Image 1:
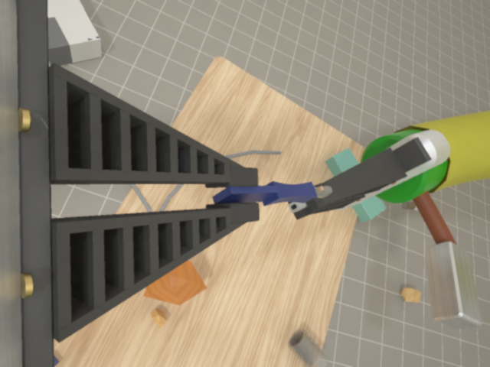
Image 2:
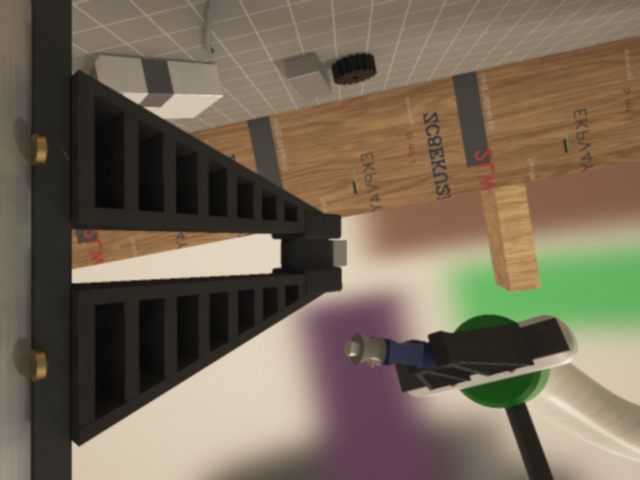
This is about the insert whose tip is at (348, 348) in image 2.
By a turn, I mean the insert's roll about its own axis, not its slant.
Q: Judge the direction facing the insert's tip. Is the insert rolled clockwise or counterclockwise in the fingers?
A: Clockwise
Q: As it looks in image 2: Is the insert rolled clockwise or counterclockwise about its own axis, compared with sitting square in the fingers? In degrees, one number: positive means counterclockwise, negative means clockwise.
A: -21.7
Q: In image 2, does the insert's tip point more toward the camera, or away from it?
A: Toward
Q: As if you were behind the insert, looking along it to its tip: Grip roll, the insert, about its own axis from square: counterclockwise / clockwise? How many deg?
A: Counterclockwise, 21.7 degrees
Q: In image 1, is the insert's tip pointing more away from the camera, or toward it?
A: Away
